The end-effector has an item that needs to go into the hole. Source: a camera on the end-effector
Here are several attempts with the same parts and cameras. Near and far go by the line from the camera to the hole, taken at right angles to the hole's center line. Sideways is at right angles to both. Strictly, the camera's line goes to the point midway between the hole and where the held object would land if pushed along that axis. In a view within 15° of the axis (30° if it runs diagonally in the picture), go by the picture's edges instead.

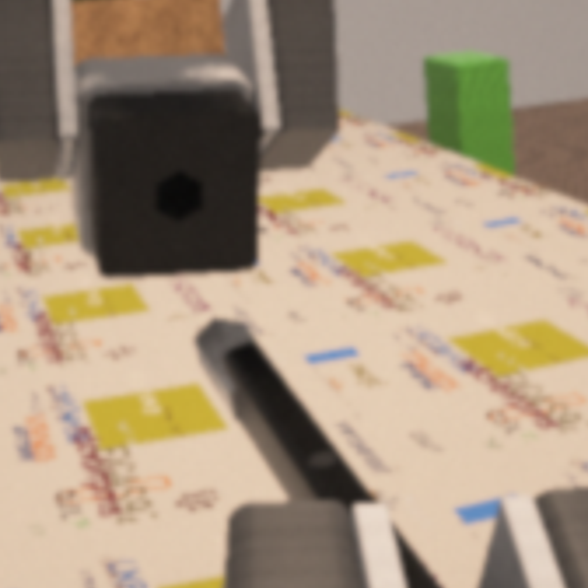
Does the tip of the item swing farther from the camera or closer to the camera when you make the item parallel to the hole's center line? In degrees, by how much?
Farther, 3°
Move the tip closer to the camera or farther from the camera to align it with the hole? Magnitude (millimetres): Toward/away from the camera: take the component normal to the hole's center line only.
Closer, 5 mm
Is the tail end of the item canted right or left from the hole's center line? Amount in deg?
Right, 6°
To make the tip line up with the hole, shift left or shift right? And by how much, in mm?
Right, 2 mm

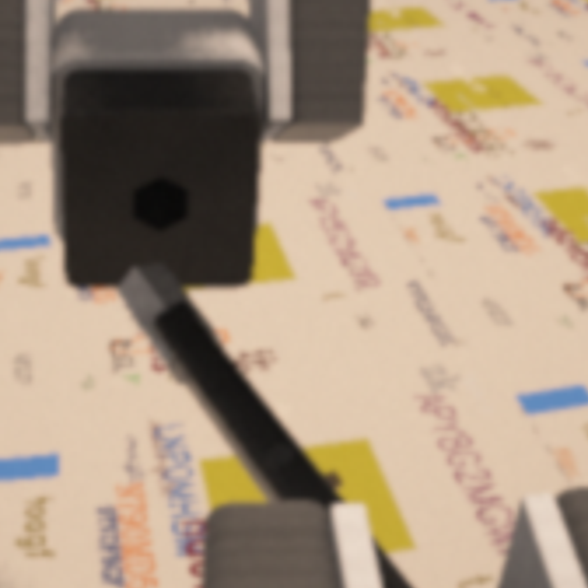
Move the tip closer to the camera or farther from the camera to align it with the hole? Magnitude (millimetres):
Closer, 3 mm
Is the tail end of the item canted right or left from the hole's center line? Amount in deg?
Right, 21°
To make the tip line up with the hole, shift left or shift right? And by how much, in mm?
Right, 2 mm

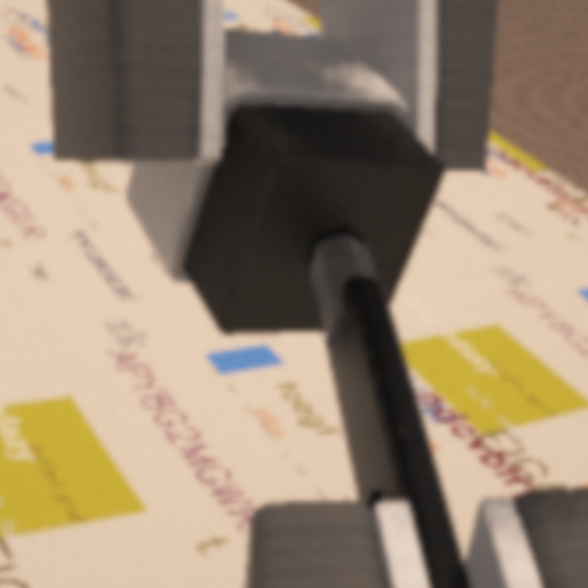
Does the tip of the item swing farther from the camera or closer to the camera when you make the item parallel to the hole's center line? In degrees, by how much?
Closer, 15°
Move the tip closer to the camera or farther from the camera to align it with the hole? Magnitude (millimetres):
0 mm
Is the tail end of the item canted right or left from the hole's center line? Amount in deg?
Left, 13°
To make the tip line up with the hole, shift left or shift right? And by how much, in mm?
0 mm

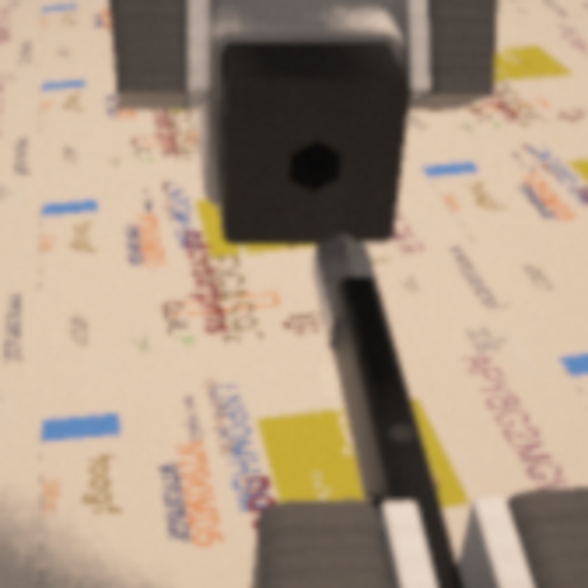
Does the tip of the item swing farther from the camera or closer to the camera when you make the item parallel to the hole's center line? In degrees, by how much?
0°
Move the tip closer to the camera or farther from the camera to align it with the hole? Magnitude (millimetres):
0 mm
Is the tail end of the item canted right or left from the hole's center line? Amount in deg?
0°
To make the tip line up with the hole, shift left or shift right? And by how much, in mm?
0 mm

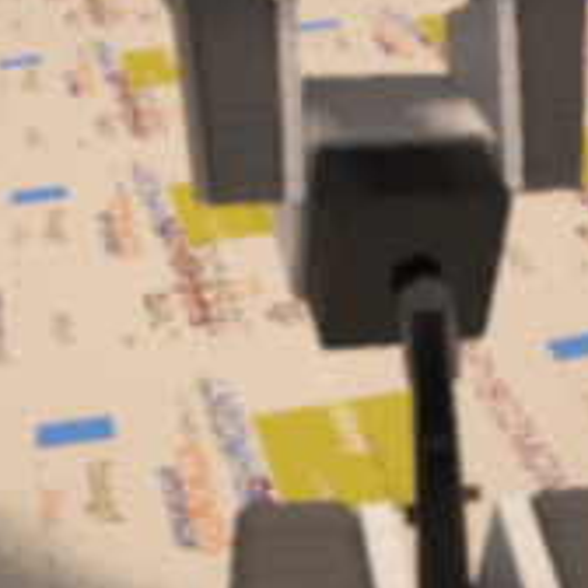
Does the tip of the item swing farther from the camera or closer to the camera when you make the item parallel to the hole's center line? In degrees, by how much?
Closer, 14°
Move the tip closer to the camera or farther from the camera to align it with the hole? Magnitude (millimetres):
Farther, 5 mm
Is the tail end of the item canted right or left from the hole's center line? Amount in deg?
Left, 9°

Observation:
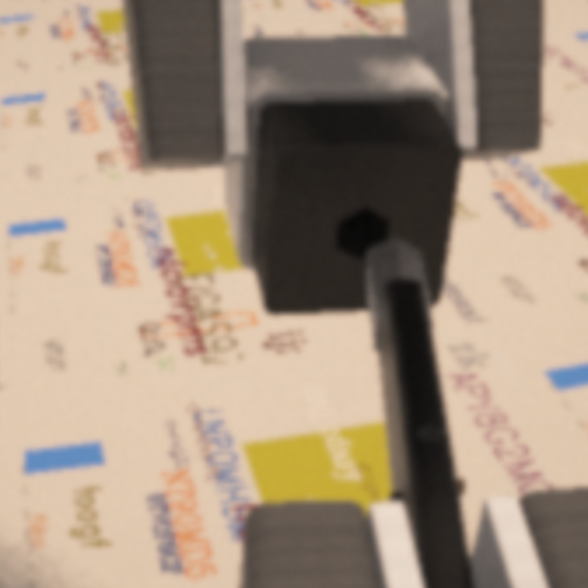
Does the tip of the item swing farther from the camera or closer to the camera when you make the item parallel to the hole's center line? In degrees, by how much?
Closer, 4°
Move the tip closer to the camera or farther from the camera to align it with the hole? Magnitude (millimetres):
Farther, 1 mm
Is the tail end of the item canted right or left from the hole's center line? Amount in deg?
Left, 8°
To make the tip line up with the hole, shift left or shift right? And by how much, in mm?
Left, 2 mm

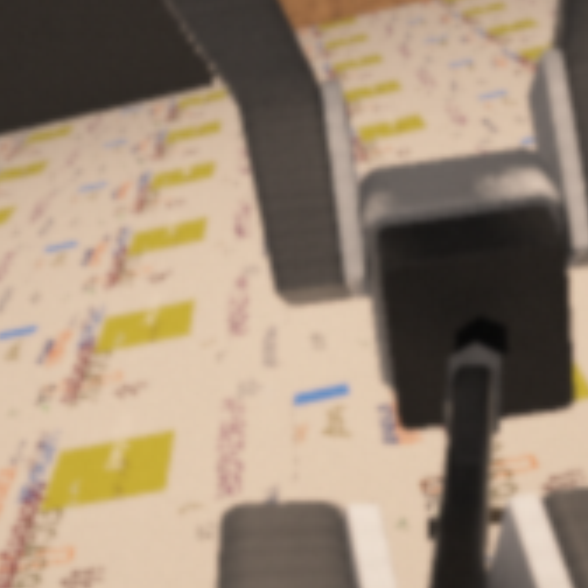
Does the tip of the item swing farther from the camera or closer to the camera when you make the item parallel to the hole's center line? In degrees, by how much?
Closer, 10°
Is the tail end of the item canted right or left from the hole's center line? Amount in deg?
Left, 5°
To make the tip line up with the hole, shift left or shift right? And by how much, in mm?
Right, 1 mm

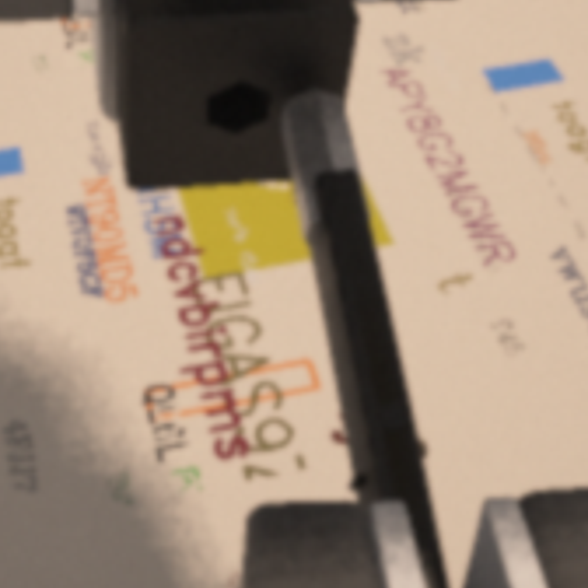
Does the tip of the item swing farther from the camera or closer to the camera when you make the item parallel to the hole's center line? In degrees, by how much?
Farther, 8°
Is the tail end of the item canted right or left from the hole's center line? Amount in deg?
Left, 2°
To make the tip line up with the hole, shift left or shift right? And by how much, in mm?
Left, 6 mm
